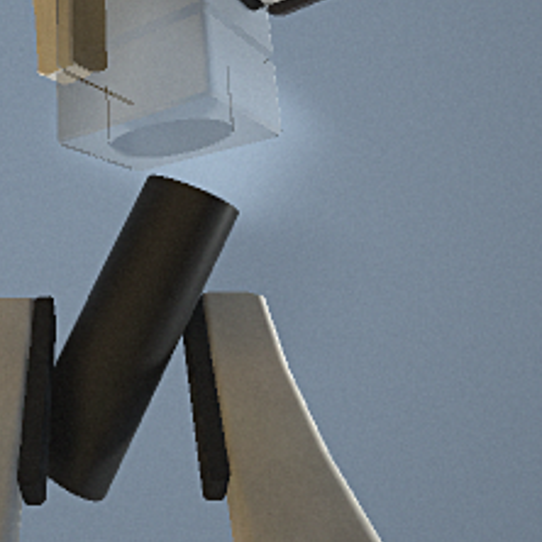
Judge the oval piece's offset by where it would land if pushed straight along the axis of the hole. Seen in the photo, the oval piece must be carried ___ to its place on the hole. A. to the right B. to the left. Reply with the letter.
B
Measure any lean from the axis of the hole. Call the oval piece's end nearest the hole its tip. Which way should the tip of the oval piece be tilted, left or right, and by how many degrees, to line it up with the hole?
Left, 29.1 degrees
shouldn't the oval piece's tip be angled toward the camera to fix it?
no
